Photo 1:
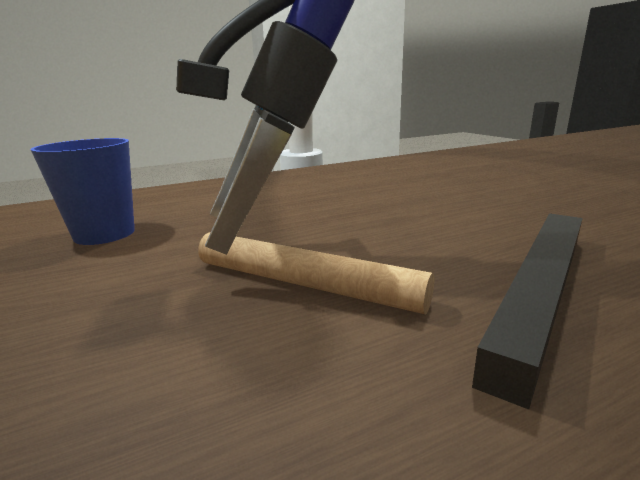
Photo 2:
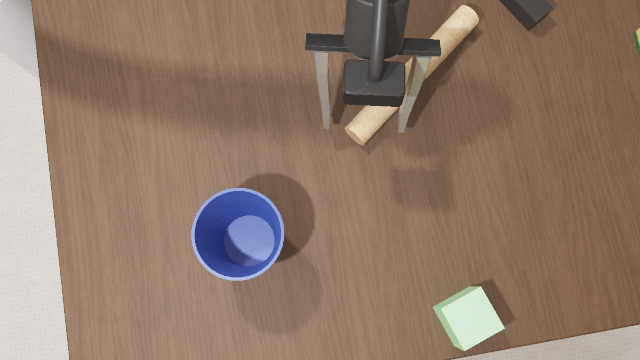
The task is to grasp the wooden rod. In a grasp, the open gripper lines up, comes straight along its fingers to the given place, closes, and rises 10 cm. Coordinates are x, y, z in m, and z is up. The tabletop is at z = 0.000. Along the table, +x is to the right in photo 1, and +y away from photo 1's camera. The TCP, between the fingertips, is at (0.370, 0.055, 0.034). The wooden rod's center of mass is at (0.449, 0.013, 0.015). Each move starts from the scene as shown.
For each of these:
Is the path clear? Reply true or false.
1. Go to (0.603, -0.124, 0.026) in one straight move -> false
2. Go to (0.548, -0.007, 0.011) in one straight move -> false
